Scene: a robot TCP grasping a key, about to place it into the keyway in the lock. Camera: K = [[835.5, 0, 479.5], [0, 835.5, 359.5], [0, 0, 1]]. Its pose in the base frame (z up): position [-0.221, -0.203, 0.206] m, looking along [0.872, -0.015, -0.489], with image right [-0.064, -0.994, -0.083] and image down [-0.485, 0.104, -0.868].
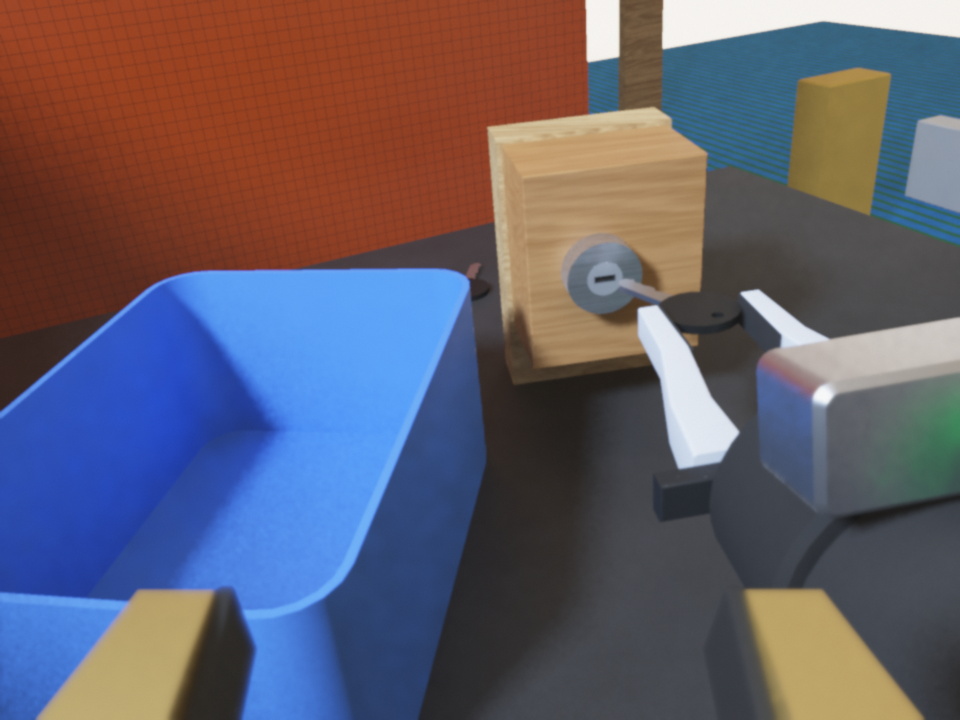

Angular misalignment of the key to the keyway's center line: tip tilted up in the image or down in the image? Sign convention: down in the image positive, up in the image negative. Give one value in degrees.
+4
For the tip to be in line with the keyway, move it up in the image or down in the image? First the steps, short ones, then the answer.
Tip at (621, 282), keyway at (604, 278)
Gap along the axis ≈ 9.3 mm
Pushed straight in, it lands at (614, 272)
Its miss has a component of 5.6 px up in the image
Scale that way ≈ 2.47 px/mm
Offset = 5.6 / 2.47 = 2.3 mm
=> Down
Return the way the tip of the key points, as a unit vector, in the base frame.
[0.86, 0.52, -0.03]
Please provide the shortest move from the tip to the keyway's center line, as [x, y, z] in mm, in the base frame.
[-0.3, 3.6, -2.0]
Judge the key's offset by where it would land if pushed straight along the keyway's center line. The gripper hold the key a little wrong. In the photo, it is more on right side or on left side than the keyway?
Right side
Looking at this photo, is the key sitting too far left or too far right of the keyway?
It's sitting too far right.
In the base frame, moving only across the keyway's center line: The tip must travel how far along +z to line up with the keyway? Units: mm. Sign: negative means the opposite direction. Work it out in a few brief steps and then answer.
Move right ≈ -3.5 mm, along [0.08, -0.99, -0.08]
Move down in the image ≈ 2.3 mm, along [-0.01, 0.08, -1.00]
z: -3.5 × -0.08 + 2.3 × -1.0 = -2.0 mm
=> -2.0
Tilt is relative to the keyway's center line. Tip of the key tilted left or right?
Left
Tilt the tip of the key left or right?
Right
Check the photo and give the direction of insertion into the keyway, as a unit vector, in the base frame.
[1.00, 0.08, 0.00]
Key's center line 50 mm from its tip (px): (729, 323)
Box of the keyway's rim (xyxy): [594, 274, 615, 283]
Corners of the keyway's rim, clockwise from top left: (594, 277), (615, 274), (615, 280), (594, 283)
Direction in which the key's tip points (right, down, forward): [-0.57, -0.33, 0.75]
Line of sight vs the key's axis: 47 degrees
